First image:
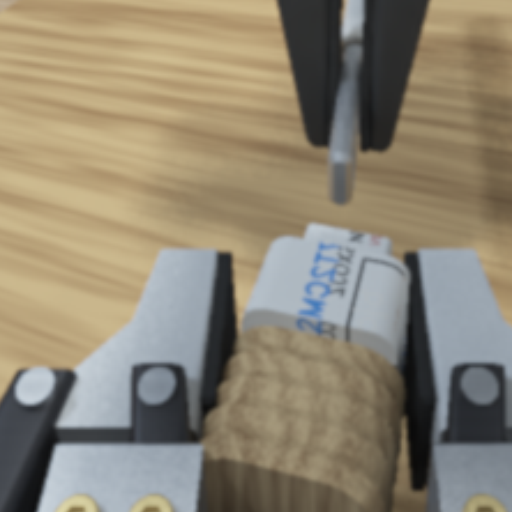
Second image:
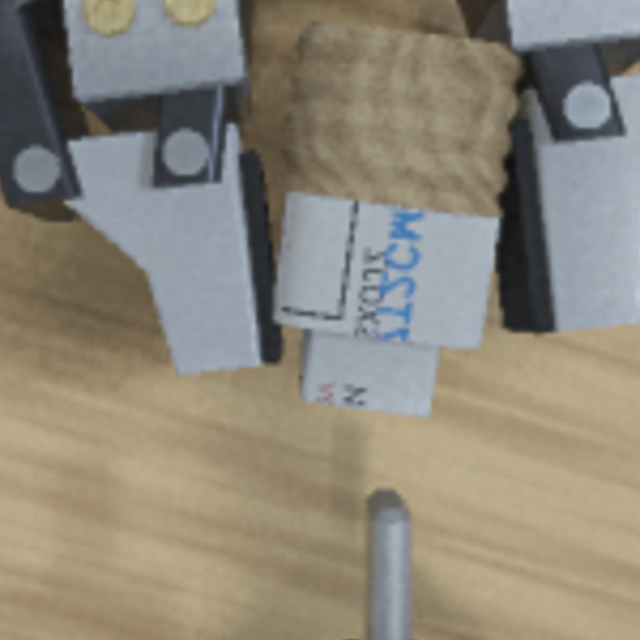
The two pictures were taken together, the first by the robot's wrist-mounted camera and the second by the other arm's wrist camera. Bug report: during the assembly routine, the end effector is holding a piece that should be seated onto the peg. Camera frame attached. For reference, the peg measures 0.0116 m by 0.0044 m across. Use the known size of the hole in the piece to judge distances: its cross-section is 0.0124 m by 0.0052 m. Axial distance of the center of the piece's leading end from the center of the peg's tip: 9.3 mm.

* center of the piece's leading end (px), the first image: [348, 279]
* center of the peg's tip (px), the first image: [339, 183]
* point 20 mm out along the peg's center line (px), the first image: [327, 281]
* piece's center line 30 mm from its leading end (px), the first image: [300, 462]
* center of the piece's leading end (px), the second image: [359, 391]
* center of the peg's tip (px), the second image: [388, 498]
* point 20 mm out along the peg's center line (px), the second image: [390, 306]
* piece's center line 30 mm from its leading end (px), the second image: [396, 121]
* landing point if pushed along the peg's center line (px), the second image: [358, 473]
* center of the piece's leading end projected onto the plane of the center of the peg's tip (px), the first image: [352, 235]
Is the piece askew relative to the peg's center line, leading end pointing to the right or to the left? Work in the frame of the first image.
right
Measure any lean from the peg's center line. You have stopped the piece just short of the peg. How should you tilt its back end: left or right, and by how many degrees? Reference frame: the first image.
Right, 7°
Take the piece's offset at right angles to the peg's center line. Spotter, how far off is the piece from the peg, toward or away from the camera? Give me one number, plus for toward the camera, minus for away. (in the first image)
-11 mm
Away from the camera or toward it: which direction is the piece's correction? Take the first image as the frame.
Toward the camera.
